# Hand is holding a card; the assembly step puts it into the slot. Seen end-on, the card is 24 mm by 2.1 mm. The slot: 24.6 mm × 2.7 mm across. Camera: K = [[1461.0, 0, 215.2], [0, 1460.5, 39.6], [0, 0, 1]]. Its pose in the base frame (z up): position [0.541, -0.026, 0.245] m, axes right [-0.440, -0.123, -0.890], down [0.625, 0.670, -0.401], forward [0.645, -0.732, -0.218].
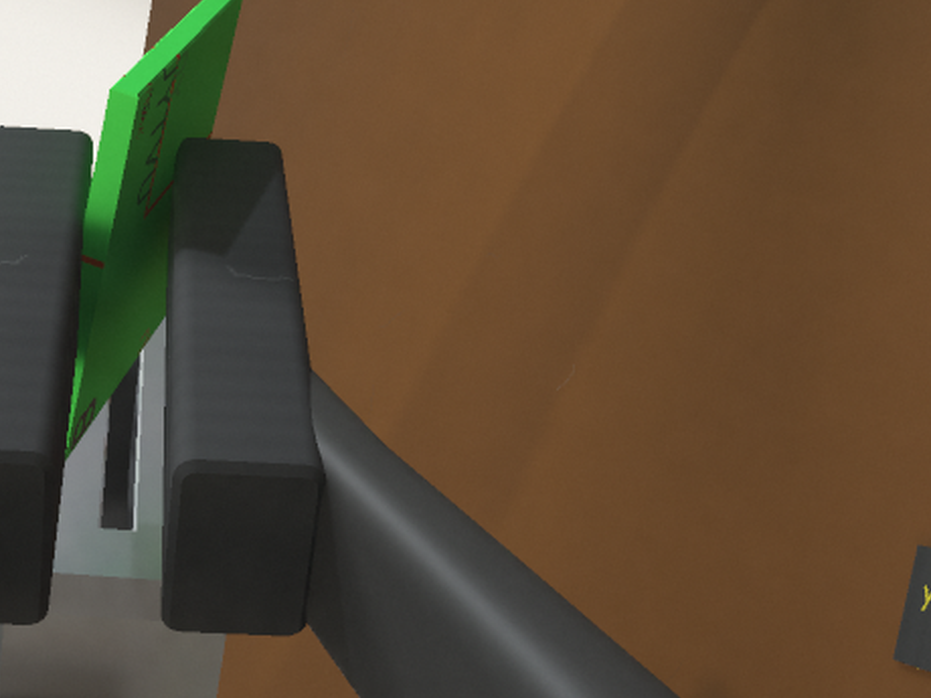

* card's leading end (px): (110, 376)
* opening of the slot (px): (122, 428)
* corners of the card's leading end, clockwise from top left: (150, 300), (171, 308), (63, 466), (38, 455)
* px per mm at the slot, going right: 11.1
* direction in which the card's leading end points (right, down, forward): [-0.20, 0.89, 0.41]
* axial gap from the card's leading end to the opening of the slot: 10.7 mm
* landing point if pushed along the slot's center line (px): (100, 475)
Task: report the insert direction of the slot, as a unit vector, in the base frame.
[0.88, 0.31, -0.35]
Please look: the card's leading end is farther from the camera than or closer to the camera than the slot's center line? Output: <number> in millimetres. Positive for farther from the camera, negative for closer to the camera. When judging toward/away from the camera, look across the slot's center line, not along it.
-6.3
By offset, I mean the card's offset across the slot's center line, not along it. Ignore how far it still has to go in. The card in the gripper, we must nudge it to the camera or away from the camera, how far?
Away from the camera, 6.3 mm.
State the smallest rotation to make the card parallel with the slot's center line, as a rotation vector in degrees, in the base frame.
[-2, 5, 0]
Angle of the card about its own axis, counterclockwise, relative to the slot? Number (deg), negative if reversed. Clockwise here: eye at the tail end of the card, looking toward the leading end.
-20
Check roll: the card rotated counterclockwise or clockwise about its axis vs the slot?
clockwise
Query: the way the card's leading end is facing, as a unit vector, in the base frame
[0.91, 0.33, -0.27]
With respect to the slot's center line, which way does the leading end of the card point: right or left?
left
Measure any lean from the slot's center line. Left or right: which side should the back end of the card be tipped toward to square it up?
Left
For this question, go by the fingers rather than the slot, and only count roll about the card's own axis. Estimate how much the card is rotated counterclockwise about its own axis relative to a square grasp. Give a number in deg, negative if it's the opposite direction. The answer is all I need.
-20
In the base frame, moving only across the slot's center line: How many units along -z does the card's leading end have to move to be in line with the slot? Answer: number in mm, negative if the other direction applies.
1.6
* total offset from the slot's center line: 6.5 mm
